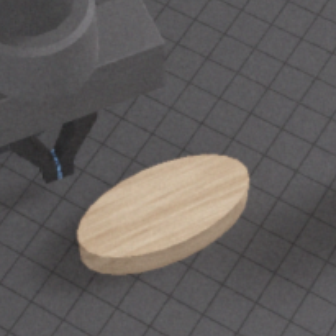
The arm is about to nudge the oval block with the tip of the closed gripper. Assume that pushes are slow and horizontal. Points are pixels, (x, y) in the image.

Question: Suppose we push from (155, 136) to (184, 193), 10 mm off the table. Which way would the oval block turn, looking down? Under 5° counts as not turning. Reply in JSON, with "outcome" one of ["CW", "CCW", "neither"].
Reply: {"outcome": "CW"}
